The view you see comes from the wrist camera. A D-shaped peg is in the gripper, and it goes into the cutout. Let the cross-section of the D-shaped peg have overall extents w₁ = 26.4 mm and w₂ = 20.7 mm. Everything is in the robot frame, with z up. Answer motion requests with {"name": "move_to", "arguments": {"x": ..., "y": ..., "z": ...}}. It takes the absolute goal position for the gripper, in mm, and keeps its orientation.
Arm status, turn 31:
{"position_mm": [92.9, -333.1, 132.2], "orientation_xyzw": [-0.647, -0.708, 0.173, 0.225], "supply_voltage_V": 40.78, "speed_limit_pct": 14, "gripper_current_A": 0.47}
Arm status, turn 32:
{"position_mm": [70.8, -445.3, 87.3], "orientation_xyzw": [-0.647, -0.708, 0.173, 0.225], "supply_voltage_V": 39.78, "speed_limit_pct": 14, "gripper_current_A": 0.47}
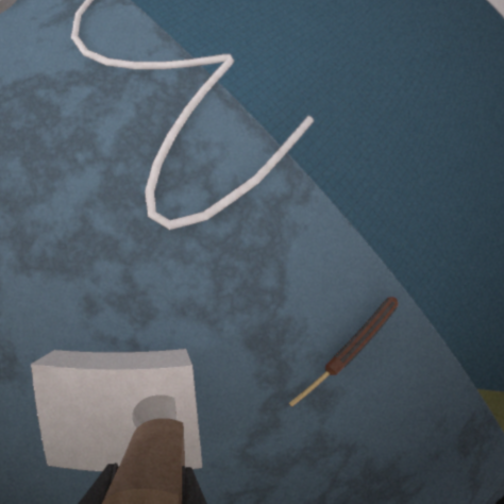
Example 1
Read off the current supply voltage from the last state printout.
39.78 V
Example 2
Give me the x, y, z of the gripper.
[70.8, -445.3, 87.3]
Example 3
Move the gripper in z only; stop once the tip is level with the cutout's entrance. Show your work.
Now at [70.8, -445.3, 87.3]
Move by [0.0, 0.0, -27.8]
x: 70.8 + 0.0 = 70.8
y: -445.3 + 0.0 = -445.3
z: 87.3 - 27.8 = 59.5
So: {"name": "move_to", "arguments": {"x": 70.8, "y": -445.3, "z": 59.5}}
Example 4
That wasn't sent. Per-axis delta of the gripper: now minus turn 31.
[-22.1, -112.2, -44.9]
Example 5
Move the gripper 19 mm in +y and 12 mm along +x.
{"name": "move_to", "arguments": {"x": 82.8, "y": -426.3, "z": 87.3}}
